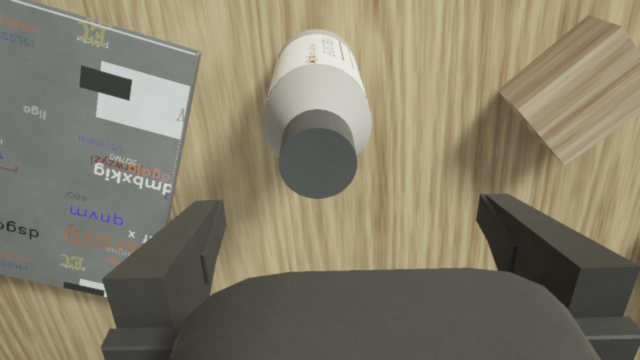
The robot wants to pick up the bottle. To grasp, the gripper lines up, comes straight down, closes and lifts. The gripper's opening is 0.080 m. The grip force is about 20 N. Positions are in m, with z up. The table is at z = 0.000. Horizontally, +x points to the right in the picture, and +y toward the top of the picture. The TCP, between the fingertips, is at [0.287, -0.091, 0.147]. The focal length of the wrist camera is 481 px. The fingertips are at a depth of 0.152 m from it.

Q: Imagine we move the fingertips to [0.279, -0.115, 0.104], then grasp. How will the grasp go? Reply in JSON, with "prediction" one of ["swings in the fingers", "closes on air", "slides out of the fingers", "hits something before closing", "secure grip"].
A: {"prediction": "closes on air"}

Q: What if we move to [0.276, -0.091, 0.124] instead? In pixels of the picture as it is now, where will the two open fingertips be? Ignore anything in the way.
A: [205, 178] and [428, 173]

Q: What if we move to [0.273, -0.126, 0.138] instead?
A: [200, 280] and [418, 275]

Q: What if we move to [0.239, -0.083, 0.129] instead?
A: [89, 163] and [325, 158]

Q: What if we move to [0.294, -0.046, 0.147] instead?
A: [235, 71] and [528, 64]
